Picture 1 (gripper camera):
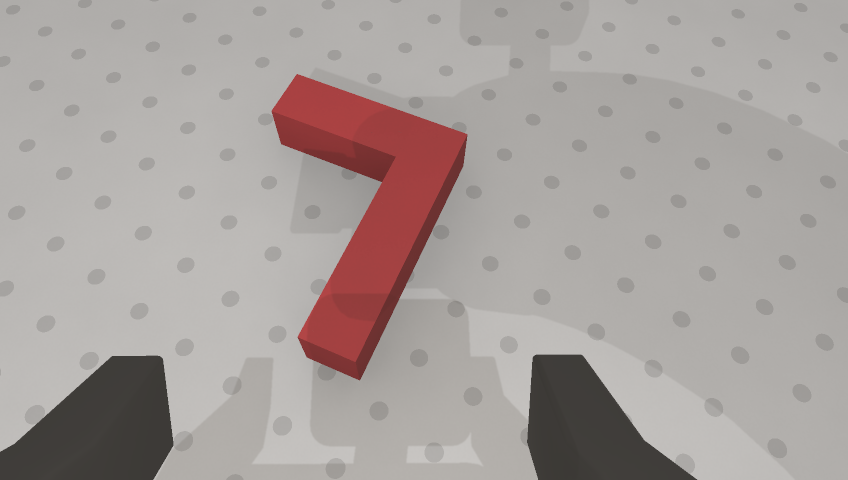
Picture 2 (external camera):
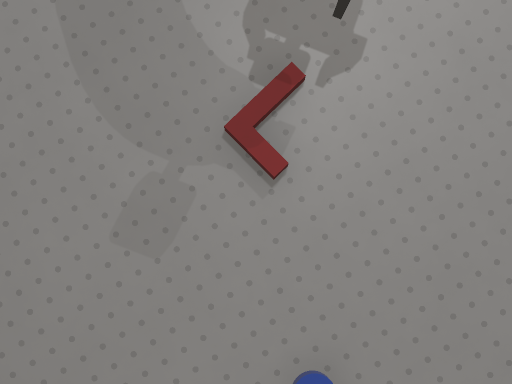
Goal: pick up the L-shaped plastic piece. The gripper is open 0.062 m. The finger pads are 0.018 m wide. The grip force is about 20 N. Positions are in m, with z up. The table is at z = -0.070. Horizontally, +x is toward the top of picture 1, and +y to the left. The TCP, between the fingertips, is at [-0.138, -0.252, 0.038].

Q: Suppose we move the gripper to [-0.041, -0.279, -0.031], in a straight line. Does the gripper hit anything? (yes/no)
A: no

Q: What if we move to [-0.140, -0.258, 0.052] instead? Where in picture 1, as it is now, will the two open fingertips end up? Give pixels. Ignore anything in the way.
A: [168, 394] and [581, 392]

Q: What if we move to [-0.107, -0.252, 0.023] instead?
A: [217, 277] and [507, 277]

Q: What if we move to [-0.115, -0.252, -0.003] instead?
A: [240, 351] and [495, 350]

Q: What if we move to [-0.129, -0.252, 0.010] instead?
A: [217, 394] and [505, 393]

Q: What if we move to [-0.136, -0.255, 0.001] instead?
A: [237, 437] and [514, 435]

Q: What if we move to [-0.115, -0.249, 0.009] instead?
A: [216, 333] and [488, 332]
